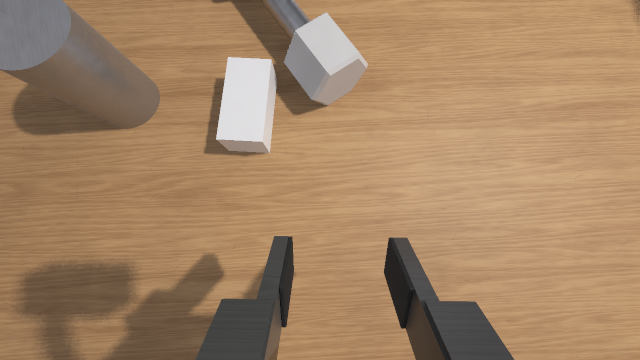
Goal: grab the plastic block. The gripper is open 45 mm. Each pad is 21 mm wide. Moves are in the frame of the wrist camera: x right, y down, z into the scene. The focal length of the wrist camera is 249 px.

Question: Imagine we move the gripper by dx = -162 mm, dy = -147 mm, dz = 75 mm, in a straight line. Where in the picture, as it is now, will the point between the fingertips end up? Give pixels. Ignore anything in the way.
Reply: (126, 39)

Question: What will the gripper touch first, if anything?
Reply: The solid steel cylinder
